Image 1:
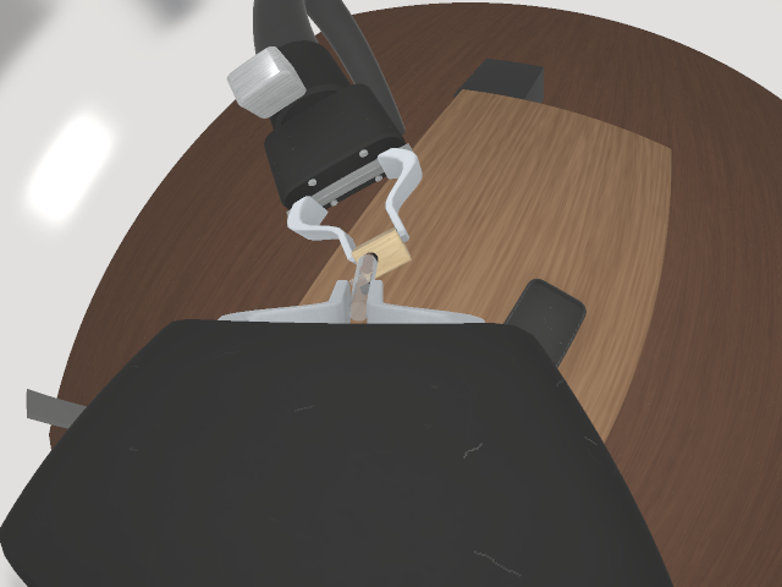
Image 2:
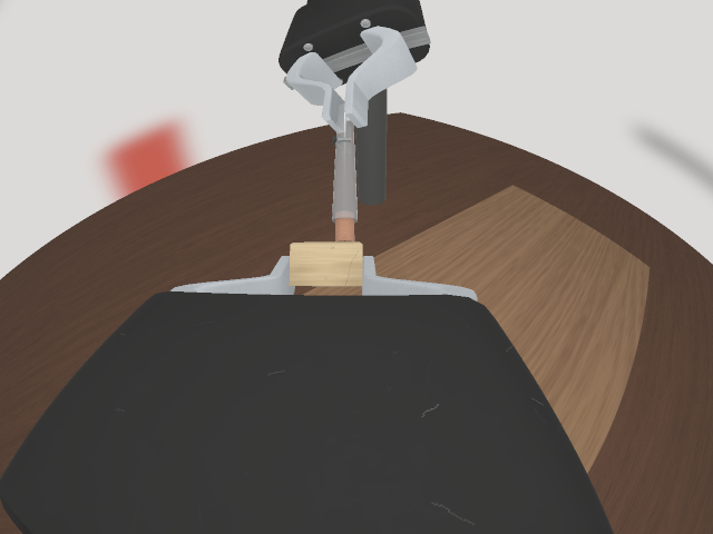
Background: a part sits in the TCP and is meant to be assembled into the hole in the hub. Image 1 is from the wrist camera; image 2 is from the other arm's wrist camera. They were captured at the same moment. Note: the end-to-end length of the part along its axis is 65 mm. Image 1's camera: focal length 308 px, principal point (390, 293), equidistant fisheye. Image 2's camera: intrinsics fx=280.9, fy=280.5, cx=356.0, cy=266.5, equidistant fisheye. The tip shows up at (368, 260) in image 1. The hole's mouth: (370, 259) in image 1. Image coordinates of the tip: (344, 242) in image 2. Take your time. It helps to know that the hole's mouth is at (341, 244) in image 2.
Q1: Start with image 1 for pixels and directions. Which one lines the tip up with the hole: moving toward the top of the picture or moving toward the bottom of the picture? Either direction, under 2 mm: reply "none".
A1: none
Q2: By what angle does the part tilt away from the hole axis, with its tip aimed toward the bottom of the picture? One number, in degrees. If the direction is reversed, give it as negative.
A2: -2
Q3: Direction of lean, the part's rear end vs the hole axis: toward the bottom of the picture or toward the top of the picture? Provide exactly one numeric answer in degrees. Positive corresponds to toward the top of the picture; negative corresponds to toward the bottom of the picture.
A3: -2
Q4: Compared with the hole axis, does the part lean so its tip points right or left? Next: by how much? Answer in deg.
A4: Left, 1 deg
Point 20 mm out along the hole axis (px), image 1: (368, 269)
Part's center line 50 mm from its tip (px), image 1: (361, 295)
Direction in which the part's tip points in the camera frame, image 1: [-0.02, -0.36, 0.93]
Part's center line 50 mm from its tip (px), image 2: (345, 132)
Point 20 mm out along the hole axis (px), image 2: (342, 195)
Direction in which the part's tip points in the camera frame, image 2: [0.01, 0.99, -0.11]
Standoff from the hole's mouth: 0.8 mm
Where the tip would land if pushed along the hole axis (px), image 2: (344, 244)
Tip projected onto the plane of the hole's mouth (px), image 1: (368, 259)
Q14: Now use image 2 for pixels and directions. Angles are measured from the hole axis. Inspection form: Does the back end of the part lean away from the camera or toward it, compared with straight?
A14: The back end leans 2° away from the camera.
